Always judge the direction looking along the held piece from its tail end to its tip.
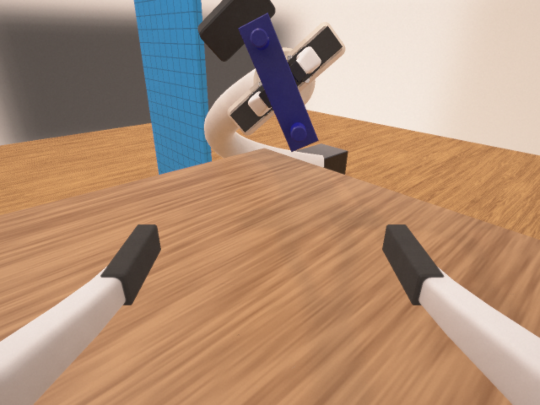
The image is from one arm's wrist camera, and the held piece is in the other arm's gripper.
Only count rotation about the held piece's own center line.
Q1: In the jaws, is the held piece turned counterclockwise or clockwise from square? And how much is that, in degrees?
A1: counterclockwise, 16°
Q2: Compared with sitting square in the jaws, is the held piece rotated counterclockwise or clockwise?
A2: counterclockwise
